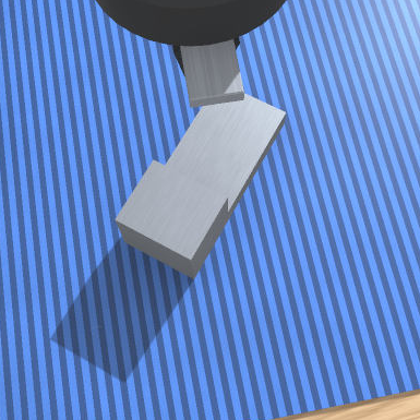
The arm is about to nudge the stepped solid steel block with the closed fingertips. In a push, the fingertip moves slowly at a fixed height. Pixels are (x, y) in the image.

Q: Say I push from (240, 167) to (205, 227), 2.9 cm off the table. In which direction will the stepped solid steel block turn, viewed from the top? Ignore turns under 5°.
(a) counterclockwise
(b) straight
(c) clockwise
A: c
